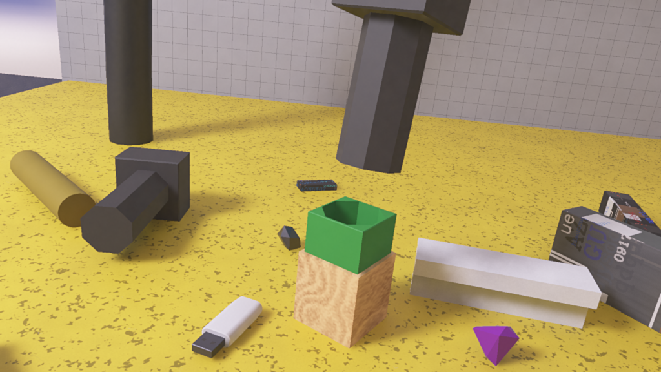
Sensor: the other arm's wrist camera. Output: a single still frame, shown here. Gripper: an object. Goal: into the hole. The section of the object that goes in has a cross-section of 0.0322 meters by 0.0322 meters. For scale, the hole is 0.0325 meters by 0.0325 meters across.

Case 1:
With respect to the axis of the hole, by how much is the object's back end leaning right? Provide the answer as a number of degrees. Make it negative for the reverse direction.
5
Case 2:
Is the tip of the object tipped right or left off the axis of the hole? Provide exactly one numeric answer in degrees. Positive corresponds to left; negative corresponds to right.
5
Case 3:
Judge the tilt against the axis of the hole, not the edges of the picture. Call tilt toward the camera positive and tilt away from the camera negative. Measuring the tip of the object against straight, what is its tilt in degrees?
+9°
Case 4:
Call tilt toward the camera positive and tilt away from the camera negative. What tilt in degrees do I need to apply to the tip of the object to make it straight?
-9°
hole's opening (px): (353, 212)
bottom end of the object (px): (367, 165)
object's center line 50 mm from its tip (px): (388, 68)
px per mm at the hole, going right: 1.8
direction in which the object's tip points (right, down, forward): [-0.19, 0.96, 0.19]
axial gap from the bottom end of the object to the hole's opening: 27.6 mm
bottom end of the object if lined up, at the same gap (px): (359, 163)
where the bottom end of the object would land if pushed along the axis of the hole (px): (361, 214)
